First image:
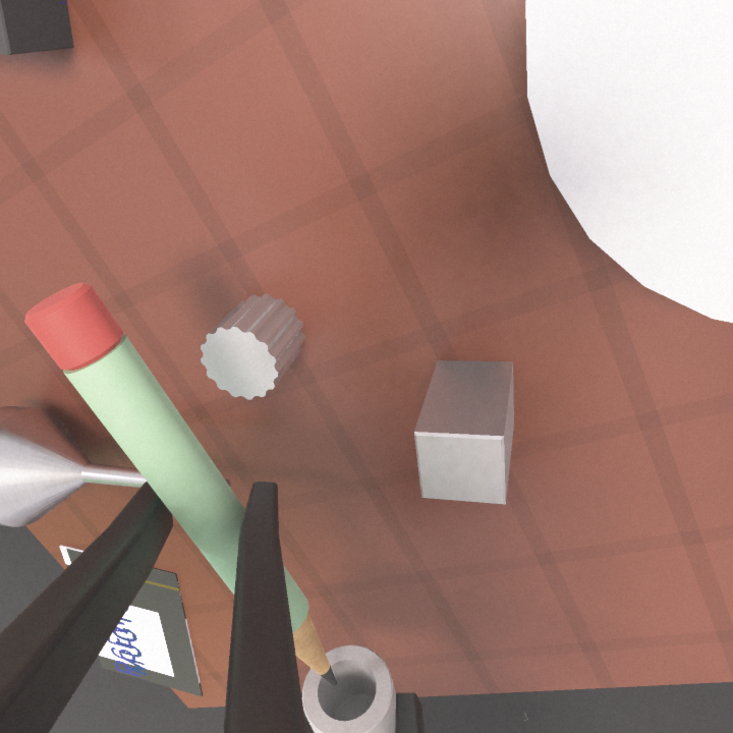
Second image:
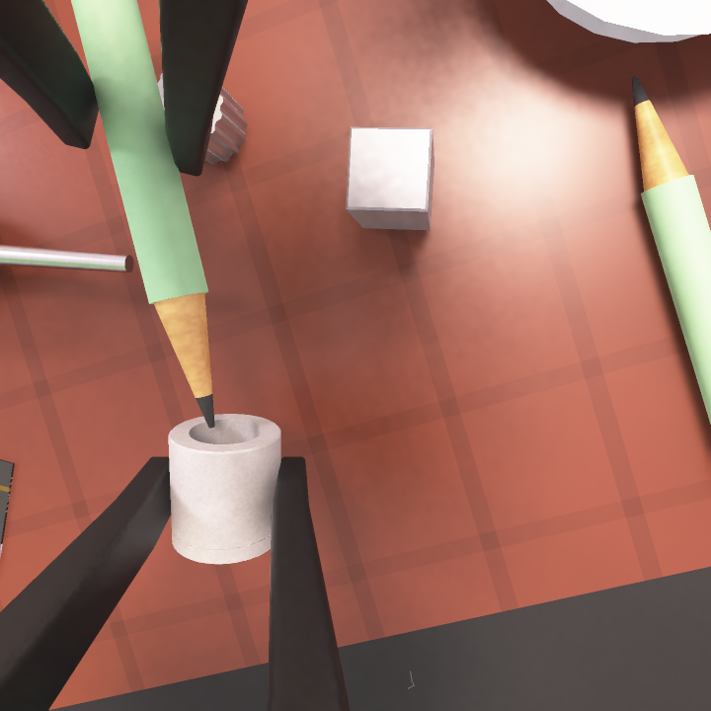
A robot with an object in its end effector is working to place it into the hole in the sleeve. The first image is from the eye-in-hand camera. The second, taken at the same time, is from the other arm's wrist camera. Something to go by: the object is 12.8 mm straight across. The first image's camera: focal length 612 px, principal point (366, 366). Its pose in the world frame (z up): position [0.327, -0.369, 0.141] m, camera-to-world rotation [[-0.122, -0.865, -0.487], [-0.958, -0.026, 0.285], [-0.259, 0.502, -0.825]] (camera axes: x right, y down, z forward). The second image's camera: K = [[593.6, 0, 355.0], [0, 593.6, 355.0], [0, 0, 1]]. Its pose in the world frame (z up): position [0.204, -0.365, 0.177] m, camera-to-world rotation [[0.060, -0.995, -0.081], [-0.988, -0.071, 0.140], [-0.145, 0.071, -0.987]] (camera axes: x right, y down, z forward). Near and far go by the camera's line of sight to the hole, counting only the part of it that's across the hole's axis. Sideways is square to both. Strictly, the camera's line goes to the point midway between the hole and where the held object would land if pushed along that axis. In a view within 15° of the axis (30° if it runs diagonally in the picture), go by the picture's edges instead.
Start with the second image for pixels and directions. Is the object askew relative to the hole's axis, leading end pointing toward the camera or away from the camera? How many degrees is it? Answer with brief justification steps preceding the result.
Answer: If it were straight, the object would be seen about 70° from end-on
It's seen about 80° from end-on
Its tail end leans 80 - 70 = 10° away from the camera, so its leading end points toward the camera
Answer: toward, 10°
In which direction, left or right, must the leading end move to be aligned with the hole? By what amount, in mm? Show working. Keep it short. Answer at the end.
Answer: Leading end at (211, 427), hole at (225, 431)
Gap along the axis ≈ 0.3 mm
Pushed straight in, it lands at (212, 428)
Its miss has a component of 13.8 px left
Scale that way ≈ 4.6 px/mm
Offset = 13.8 / 4.6 = 3.0 mm
Answer: right, 3.0 mm
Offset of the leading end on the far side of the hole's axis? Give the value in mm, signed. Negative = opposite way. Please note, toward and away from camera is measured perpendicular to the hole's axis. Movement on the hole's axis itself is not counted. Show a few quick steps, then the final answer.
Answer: The second image: leading end at (211, 427), hole at (225, 431)
The first image: leading end at (334, 683), hole at (346, 689)
Let g be the gap along the axis, d the offset away from the second image's camera, and s the offset to the right in the second image
s ≈ -3.0 mm
In the second image it looks 0.9 mm out along the axis: 0.94 g + 0.35 d = 0.9
In the first image it looks 2.4 mm out along the axis: 0.45 g + 0.86 d - 0.23 s = 2.4
Solving: g = 0.3 mm, d = 1.8 mm
Answer: 1.8
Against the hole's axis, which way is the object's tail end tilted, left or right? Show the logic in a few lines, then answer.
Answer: Leading end at (211, 427)
50 mm back along its center line: (155, 204)
If it were straight, that would be at (207, 196)
The difference has a component of 54.4 px left
At about 4.96 px/mm, that's 54.4 / 4.96 = 11.0 mm
Its tail end leans asin(11.0 / 50) = 13° that way, so its leading end points right
Answer: left
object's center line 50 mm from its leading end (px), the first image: (245, 560)
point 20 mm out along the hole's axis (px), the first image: (332, 651)
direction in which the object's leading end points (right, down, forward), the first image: [0.39, 0.80, 0.45]
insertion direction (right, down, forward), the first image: [0.16, 0.78, 0.61]
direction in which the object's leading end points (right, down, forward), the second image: [0.21, 0.97, 0.11]
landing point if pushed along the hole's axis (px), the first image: (335, 684)
